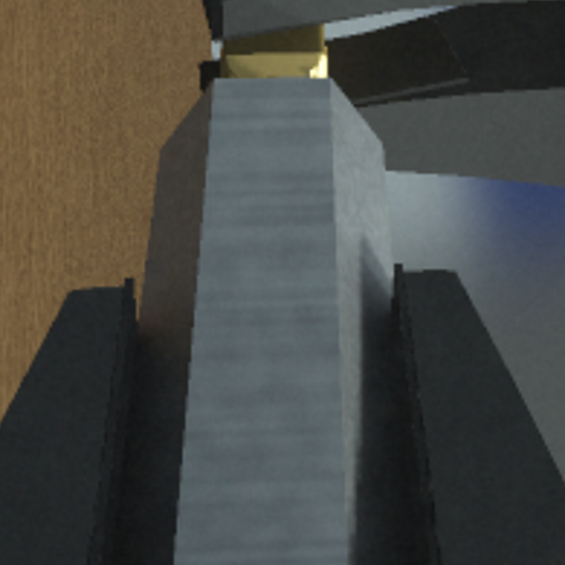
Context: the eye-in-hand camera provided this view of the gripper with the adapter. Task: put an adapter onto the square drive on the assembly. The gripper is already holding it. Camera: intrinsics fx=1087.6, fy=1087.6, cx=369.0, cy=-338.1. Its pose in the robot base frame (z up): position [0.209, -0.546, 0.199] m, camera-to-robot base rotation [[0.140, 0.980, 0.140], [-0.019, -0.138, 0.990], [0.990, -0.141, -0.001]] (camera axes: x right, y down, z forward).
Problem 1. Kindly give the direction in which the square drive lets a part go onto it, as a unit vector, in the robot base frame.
[-0.21, 0.98, -0.03]
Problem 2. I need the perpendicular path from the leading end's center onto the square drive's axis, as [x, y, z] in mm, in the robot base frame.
[0.0, 0.0, 0.0]
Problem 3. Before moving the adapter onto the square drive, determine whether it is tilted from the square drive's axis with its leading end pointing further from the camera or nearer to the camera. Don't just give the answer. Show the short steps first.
Leading end at (272, 144)
30 mm back along its center line: (265, 425)
If it were straight, that would be at (269, 396)
The difference has a component of 31.6 px further from the camera
At about 7.96 px/mm, that's 31.6 / 7.96 = 4.0 mm
Its back end leans asin(4.0 / 30) = 8° that way, so its leading end points nearer to the camera
Answer: Nearer
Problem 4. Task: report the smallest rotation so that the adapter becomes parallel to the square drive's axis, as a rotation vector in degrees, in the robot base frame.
[-2, -1, -7]
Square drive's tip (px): (272, 108)
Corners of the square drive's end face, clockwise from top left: (228, 74), (317, 71), (315, 142), (229, 144)
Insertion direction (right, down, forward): [-0.07, -0.33, 0.94]
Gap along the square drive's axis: 5.7 mm
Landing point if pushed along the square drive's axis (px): (272, 108)
